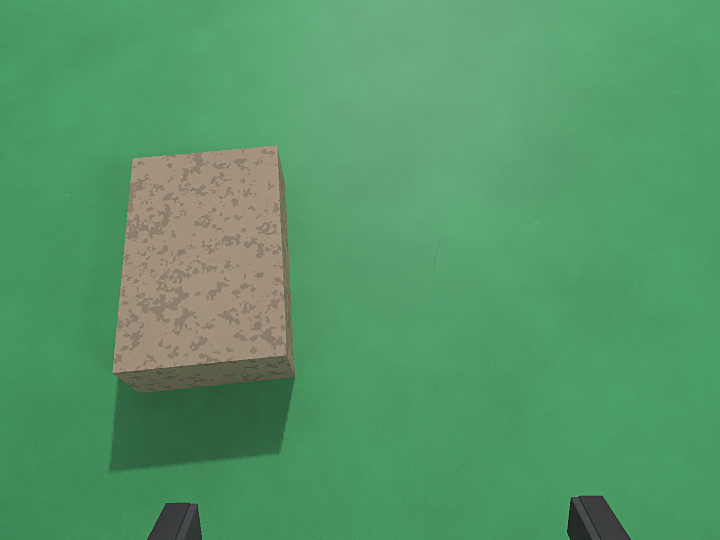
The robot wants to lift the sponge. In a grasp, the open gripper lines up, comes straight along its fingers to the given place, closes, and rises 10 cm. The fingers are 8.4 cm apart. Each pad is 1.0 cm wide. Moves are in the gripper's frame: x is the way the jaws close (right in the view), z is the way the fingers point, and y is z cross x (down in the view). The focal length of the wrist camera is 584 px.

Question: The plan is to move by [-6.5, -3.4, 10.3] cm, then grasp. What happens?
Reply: It's held firmly, and lifts cleanly.
